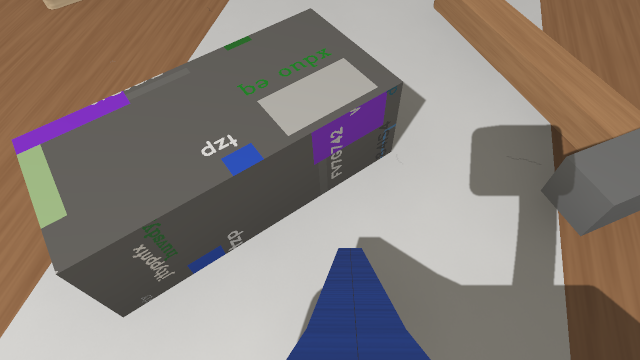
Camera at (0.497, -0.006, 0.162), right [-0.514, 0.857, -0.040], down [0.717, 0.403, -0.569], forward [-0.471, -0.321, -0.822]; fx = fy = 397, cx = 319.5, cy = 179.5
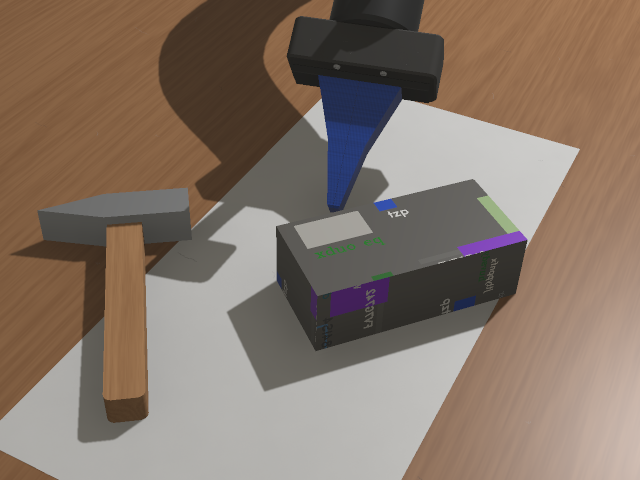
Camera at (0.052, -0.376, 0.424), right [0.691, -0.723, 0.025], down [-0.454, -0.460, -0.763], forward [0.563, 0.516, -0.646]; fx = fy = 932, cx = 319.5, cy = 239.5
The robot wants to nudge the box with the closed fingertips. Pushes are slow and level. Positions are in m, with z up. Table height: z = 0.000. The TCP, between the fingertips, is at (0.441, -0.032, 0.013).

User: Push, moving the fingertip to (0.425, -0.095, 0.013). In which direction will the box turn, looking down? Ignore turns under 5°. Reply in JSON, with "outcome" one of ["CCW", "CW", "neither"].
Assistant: {"outcome": "neither"}

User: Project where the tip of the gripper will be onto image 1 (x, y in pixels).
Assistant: (248, 173)
